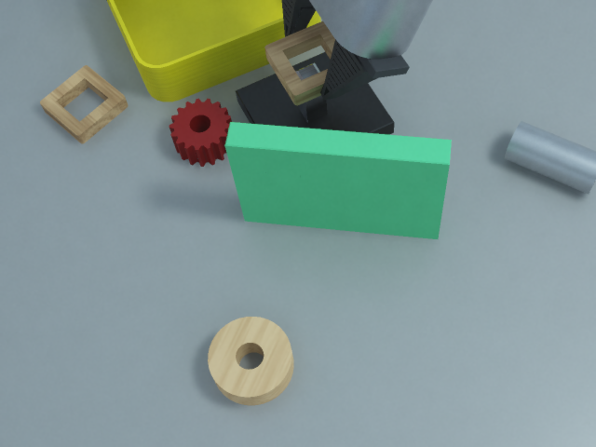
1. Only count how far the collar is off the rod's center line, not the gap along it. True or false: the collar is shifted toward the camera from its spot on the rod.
False

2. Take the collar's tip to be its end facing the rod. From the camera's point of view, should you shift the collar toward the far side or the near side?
The near side

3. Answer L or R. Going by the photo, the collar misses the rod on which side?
R

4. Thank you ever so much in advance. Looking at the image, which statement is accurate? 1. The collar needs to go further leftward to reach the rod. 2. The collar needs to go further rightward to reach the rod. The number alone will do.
1
